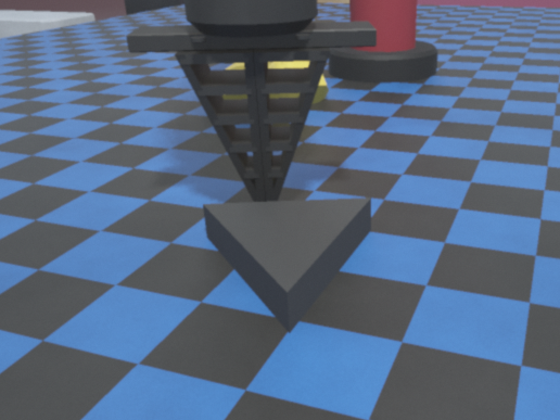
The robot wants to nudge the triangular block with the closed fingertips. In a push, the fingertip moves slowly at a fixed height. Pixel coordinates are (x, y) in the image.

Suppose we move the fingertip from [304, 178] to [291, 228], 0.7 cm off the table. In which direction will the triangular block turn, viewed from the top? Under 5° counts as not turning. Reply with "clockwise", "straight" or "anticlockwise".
straight
